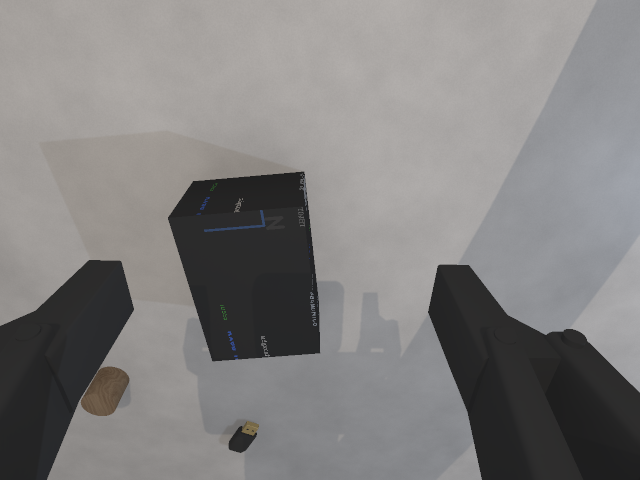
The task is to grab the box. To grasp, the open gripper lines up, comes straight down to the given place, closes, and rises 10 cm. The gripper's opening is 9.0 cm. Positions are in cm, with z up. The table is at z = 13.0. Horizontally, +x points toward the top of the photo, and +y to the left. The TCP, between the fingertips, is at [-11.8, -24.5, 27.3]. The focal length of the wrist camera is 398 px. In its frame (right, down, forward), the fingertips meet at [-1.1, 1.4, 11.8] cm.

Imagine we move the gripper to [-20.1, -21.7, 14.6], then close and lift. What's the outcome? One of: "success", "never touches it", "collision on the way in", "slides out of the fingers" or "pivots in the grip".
success

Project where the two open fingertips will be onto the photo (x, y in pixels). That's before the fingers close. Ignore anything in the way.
[192, 273] and [326, 275]

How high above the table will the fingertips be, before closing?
1.6 cm

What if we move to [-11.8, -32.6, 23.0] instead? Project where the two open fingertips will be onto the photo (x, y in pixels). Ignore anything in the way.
[383, 218] and [609, 221]
